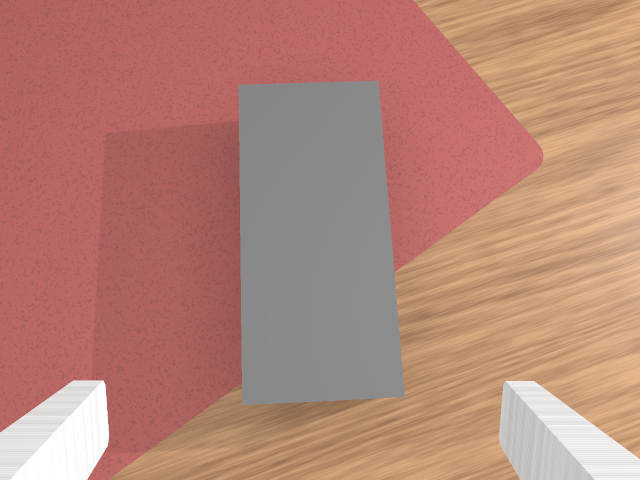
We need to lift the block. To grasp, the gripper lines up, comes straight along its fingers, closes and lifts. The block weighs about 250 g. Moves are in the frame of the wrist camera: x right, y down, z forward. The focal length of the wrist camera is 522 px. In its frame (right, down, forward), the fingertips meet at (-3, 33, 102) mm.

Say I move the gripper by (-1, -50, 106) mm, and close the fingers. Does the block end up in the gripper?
No
